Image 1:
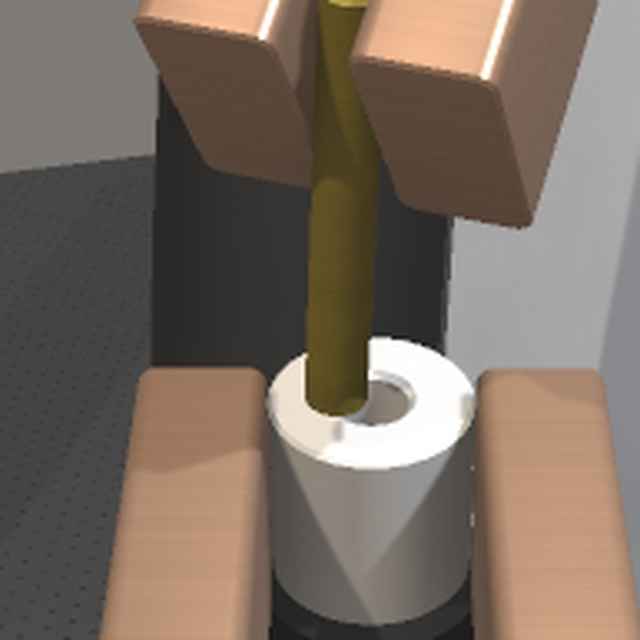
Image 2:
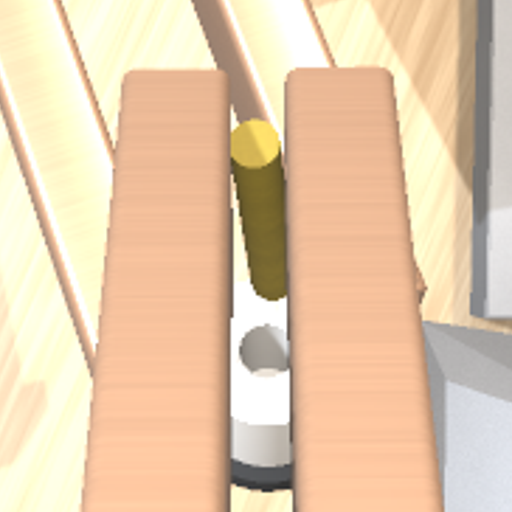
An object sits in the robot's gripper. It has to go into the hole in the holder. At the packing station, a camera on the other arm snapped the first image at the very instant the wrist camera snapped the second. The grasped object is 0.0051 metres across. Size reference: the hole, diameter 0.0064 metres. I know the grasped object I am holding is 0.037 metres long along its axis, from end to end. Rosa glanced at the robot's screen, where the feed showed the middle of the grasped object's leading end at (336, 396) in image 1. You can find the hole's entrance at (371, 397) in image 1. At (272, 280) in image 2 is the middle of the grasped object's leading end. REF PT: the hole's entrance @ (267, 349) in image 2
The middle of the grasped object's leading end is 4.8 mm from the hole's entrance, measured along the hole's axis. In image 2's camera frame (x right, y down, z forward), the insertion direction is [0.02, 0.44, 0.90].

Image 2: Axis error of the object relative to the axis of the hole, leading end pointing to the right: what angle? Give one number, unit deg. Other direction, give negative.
3

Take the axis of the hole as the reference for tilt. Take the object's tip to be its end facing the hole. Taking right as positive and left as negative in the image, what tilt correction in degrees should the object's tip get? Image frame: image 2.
-3°

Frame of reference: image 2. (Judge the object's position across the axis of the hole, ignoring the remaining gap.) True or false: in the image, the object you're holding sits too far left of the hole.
False

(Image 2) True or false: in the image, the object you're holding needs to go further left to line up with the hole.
True

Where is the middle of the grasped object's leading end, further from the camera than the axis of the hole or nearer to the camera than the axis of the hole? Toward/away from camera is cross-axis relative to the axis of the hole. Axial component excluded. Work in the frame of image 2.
Further

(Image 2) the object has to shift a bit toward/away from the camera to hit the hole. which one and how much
toward, 6.6 mm
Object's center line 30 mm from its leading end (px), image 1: (350, 74)
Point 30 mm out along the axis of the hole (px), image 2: (266, 252)
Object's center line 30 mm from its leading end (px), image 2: (258, 172)
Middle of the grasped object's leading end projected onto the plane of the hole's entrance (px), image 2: (272, 294)
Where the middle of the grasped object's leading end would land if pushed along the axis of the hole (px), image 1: (336, 442)

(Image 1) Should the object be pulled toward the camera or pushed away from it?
pushed

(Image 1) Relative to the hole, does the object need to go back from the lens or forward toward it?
Back from the lens, 5.9 mm.

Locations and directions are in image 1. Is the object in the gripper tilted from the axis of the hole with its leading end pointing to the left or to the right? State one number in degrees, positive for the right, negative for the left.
-3

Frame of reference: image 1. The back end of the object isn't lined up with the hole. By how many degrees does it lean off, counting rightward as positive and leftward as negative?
+3°
